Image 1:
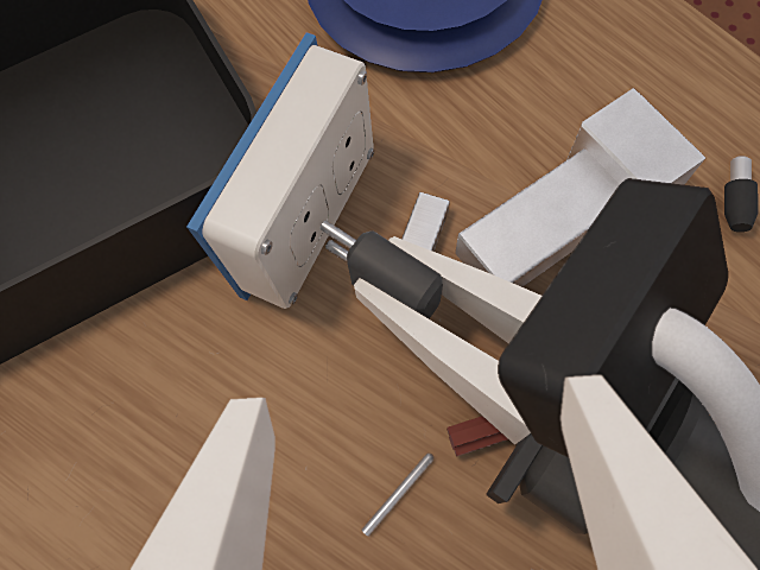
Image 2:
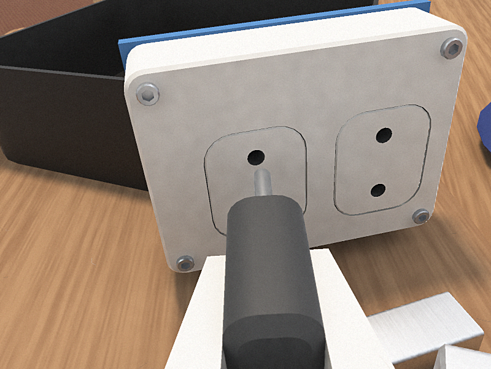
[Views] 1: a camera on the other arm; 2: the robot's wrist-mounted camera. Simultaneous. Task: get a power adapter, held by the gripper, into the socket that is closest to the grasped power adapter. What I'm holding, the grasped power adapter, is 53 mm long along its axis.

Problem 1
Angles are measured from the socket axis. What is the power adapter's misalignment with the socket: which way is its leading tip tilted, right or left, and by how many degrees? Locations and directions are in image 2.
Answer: Right, 10.5 degrees
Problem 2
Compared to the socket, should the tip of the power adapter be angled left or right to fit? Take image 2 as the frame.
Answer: Left.
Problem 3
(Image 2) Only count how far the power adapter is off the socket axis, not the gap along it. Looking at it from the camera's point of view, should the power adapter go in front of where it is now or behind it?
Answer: front
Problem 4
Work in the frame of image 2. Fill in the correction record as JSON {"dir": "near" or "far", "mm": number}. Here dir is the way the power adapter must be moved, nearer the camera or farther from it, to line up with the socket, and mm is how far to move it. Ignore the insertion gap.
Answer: {"dir": "near", "mm": 1}
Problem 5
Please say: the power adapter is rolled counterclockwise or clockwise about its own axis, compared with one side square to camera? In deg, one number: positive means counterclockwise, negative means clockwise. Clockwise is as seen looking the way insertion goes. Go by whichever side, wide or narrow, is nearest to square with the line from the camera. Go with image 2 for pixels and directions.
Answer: 0.0
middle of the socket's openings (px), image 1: (310, 227)
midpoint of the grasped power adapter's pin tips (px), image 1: (325, 234)
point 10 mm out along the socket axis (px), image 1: (332, 236)
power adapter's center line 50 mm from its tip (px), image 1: (427, 301)
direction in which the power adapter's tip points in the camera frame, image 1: [-0.81, -0.54, 0.23]
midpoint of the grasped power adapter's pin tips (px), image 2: (264, 203)
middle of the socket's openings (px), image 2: (258, 186)
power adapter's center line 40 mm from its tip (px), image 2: (272, 326)
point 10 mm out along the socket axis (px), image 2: (266, 207)
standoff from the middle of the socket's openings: 7 mm
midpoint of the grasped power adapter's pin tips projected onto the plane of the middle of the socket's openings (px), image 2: (258, 189)
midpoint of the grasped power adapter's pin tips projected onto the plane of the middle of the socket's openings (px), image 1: (310, 228)
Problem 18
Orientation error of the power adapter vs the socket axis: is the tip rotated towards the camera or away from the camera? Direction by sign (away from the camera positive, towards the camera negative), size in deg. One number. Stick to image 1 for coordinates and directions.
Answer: +3.3
